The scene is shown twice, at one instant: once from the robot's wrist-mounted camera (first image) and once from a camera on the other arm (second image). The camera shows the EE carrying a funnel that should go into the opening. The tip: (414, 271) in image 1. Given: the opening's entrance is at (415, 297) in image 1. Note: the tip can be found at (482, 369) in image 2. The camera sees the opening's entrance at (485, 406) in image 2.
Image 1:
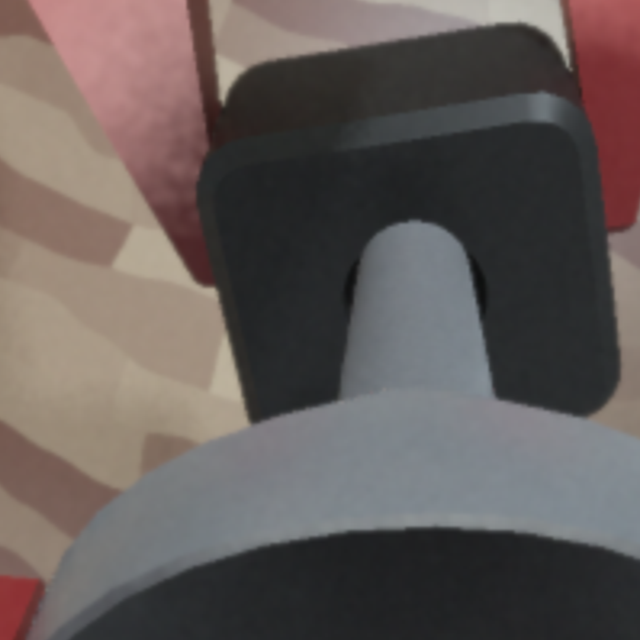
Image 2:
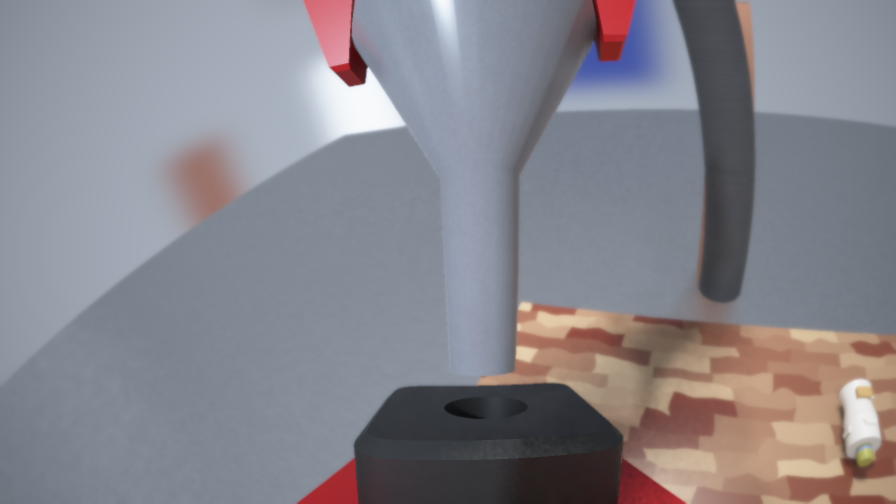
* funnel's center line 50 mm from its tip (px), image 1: (417, 596)
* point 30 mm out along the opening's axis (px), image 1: (420, 454)
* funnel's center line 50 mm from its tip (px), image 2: (476, 90)
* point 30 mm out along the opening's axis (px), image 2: (483, 249)
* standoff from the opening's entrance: 9 mm
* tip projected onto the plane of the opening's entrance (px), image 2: (482, 418)
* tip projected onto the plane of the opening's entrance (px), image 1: (412, 233)
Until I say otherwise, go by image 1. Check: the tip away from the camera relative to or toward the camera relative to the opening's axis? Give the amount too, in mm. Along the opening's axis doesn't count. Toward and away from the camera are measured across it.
toward, 8 mm
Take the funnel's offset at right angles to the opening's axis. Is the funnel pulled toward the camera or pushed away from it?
pulled
